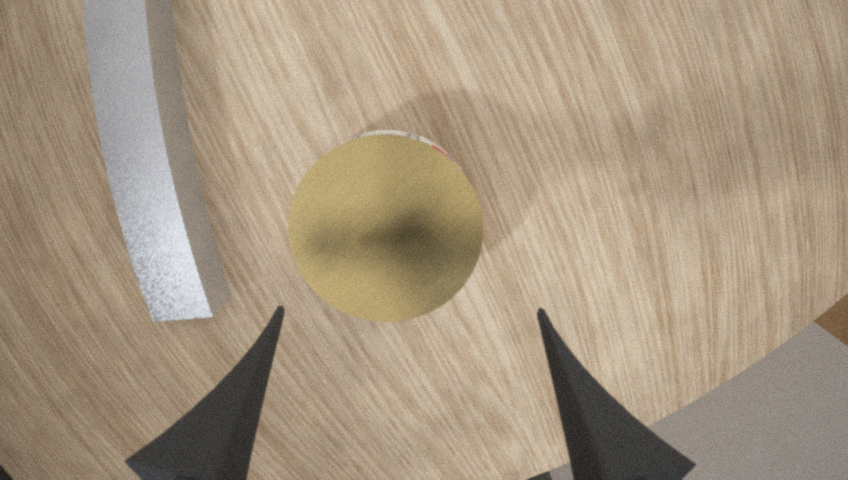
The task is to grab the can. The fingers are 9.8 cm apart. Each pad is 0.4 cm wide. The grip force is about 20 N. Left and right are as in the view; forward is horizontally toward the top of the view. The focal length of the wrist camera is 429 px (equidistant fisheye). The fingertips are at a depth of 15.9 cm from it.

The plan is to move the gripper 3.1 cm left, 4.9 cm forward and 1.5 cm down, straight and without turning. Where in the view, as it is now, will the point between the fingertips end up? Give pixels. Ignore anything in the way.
[327, 177]

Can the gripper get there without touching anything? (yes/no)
yes

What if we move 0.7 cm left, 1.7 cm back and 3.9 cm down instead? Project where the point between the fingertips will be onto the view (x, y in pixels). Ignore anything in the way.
[396, 304]

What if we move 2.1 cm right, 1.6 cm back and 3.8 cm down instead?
[455, 303]

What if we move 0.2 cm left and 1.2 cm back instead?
[406, 339]

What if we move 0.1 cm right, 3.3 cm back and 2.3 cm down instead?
[413, 351]
